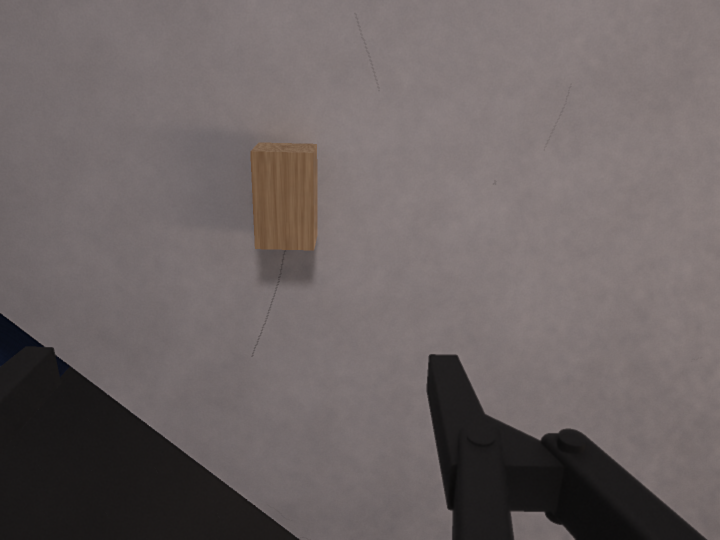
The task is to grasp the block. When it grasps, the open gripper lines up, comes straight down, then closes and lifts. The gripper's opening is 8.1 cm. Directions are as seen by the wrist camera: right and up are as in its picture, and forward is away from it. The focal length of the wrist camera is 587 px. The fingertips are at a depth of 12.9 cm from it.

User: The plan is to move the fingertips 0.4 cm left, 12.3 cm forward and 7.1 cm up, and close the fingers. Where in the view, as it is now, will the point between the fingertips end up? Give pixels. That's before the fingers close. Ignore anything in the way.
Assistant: [291, 155]

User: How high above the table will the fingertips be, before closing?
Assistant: 0.9 cm

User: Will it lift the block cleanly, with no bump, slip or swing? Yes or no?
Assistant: Yes
